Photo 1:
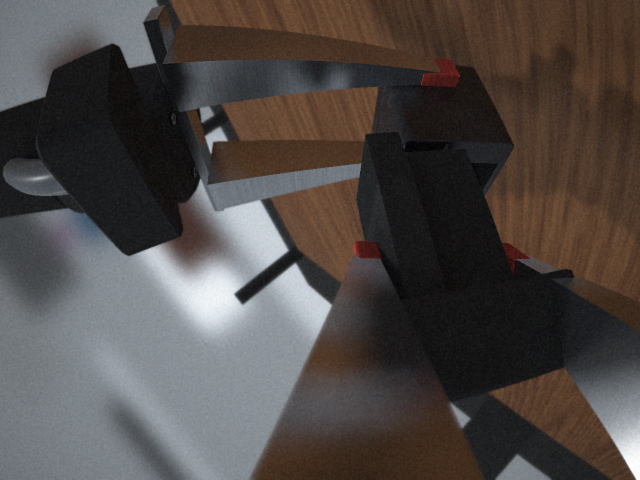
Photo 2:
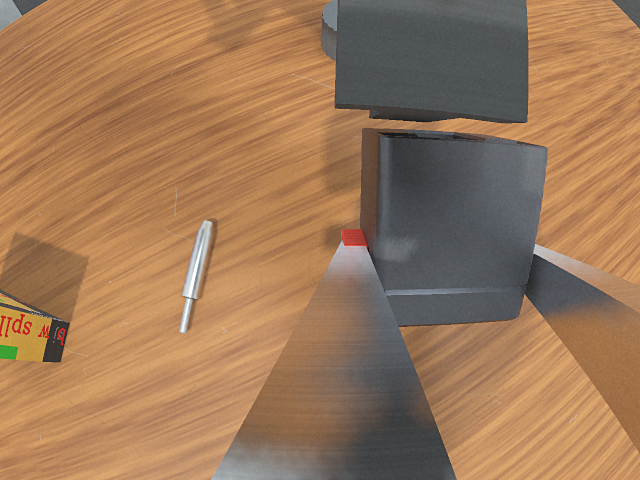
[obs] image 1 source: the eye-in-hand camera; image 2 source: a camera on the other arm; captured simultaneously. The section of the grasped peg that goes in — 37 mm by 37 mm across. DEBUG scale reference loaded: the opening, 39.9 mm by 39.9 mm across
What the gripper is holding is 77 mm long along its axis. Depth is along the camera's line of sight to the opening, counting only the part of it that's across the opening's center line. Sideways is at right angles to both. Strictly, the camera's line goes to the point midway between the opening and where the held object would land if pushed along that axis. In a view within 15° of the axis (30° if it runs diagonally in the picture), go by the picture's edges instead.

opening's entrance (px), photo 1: (448, 179)
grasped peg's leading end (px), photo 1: (411, 166)
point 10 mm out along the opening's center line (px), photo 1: (454, 199)
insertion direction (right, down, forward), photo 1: [-0.07, -0.88, 0.48]
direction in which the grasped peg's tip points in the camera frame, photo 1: [-0.14, -0.89, 0.44]
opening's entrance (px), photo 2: (445, 134)
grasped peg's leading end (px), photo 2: (414, 116)
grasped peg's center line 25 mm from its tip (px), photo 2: (416, 13)
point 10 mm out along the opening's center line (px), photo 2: (446, 99)
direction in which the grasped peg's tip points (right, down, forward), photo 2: [-0.03, 0.96, 0.26]
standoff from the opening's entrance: 4.6 mm
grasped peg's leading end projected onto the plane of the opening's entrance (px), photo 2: (413, 136)
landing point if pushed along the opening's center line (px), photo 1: (408, 156)
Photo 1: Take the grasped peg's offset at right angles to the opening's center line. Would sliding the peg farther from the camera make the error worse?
No
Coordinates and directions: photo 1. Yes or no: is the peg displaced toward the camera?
Yes
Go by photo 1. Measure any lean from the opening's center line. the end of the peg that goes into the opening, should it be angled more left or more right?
right
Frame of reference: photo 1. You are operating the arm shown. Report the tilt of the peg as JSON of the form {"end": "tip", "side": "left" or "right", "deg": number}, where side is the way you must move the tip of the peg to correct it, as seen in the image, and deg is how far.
{"end": "tip", "side": "right", "deg": 3.0}
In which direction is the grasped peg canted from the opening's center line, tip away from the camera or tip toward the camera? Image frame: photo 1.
toward
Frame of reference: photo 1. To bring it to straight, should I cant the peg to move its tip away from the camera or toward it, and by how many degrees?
Tip away from the camera, 3.3°
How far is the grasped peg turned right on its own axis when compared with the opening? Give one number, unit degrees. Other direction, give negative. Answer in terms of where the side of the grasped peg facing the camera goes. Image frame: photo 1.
-0.8
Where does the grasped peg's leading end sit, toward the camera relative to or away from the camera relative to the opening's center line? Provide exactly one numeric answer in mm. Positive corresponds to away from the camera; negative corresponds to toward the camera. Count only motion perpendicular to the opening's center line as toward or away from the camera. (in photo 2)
-22.7
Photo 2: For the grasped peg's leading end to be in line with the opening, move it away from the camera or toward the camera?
away
